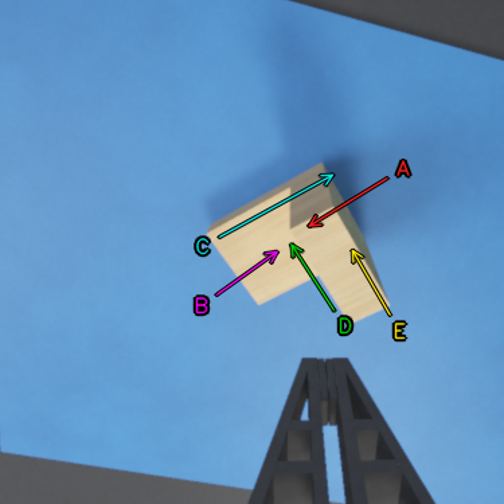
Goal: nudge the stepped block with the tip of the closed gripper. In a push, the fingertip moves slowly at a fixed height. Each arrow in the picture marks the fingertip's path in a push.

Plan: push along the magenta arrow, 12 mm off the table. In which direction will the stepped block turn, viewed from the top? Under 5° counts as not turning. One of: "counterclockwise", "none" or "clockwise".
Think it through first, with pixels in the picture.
The push goes from (216, 294) to (276, 251).
In the picture, it goes mostly right.
The center of mass is at (311, 239). Projected to the push's height, it's at (310, 228).
The push's line passes through the center of mass.
Pushing right, through the center of mass, slides it with almost no turn.
Answer: none
